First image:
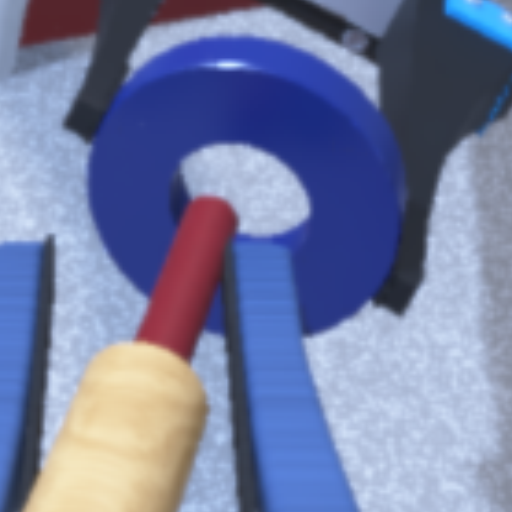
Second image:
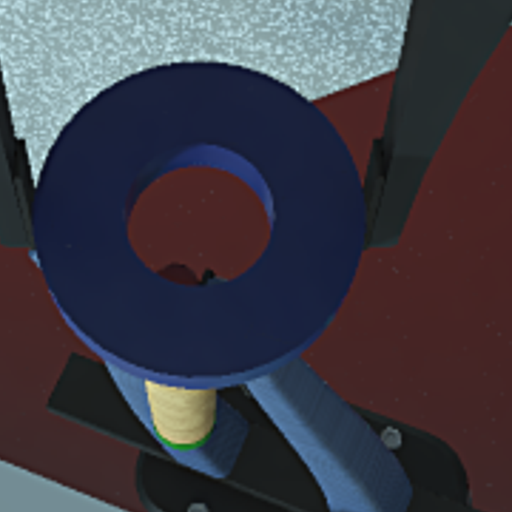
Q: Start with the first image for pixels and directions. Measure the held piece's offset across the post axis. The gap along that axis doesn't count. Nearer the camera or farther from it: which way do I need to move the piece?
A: Nearer the camera.
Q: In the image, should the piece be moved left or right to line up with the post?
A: Left
